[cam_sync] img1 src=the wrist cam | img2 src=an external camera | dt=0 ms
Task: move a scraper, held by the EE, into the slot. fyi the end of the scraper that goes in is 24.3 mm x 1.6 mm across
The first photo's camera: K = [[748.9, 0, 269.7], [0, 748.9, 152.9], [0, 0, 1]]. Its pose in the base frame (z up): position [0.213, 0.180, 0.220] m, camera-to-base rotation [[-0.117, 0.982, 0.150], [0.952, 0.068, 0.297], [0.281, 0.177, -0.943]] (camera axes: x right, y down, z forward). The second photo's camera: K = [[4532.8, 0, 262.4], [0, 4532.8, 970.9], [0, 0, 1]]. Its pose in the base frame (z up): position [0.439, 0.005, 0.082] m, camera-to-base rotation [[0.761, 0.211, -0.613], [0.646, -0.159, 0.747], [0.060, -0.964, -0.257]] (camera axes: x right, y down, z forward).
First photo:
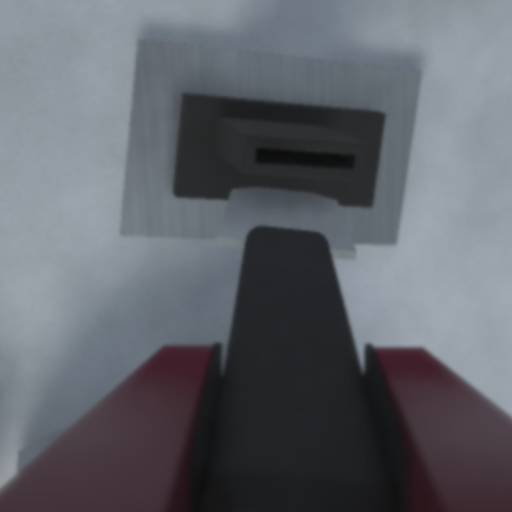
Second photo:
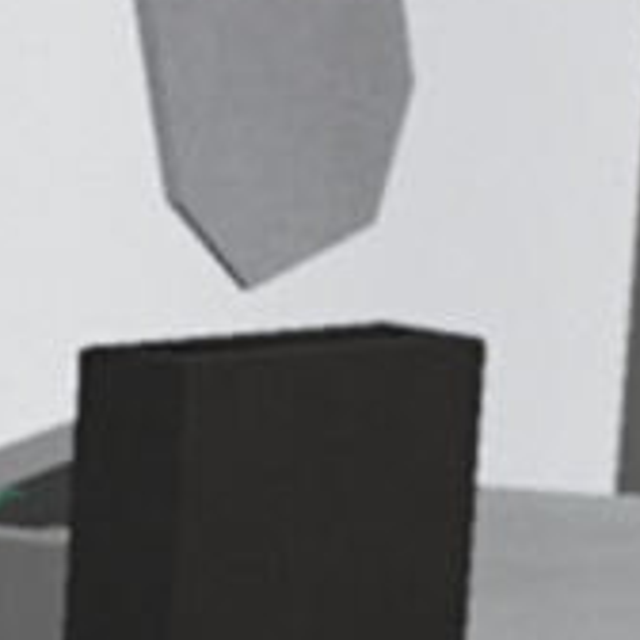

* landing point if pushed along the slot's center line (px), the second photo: (303, 359)
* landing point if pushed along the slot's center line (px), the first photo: (275, 185)
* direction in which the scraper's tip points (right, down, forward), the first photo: [0.01, -0.14, 0.99]
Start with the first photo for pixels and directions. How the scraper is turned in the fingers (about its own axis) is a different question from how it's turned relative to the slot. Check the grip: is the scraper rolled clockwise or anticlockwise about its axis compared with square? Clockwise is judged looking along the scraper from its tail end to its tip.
clockwise
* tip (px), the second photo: (309, 257)
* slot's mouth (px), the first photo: (306, 158)
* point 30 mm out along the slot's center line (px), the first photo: (352, 184)
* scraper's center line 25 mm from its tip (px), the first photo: (284, 214)
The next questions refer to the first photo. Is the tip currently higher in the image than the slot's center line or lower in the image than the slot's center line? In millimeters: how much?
6.4 mm lower
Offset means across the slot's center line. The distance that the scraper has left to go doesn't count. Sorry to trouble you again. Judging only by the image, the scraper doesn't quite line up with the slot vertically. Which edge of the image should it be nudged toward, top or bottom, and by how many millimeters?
Top, 6.4 mm
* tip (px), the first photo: (283, 191)
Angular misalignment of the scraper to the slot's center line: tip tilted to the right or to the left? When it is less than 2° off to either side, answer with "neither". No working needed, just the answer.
right
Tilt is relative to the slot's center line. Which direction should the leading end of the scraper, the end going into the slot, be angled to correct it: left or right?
left
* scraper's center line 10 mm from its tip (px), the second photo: (288, 110)
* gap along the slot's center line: 6.7 mm
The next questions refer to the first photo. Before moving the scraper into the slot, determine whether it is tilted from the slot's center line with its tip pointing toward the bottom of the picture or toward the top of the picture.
down
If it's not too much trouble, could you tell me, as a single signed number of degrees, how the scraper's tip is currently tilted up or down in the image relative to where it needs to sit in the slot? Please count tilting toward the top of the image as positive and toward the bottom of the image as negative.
-3°
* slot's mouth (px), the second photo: (289, 339)
